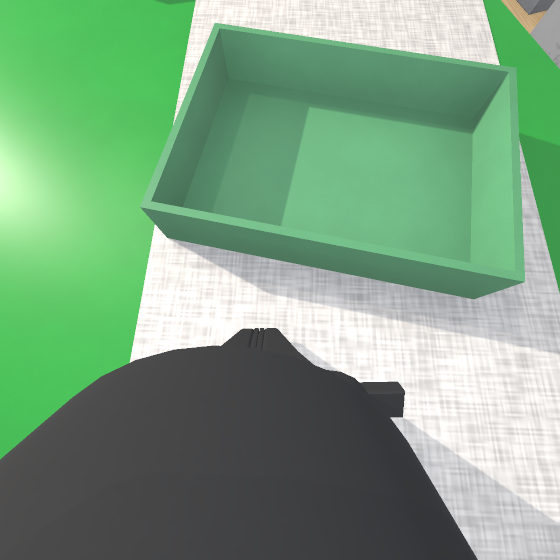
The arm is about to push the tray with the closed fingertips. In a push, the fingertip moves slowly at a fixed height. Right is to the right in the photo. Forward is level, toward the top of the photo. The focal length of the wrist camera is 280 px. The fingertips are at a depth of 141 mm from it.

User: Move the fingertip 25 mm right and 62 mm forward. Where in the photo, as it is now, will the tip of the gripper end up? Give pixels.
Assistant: (306, 221)

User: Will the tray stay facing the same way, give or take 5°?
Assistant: Yes.
